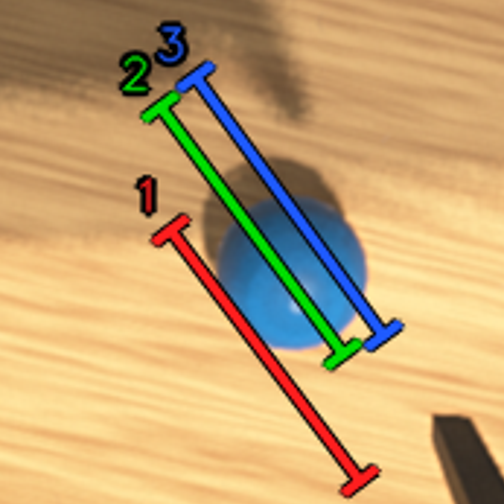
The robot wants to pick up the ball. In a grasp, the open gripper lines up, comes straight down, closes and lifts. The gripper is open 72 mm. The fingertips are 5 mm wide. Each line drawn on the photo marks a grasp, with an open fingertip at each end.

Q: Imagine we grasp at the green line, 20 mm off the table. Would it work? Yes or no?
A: Yes
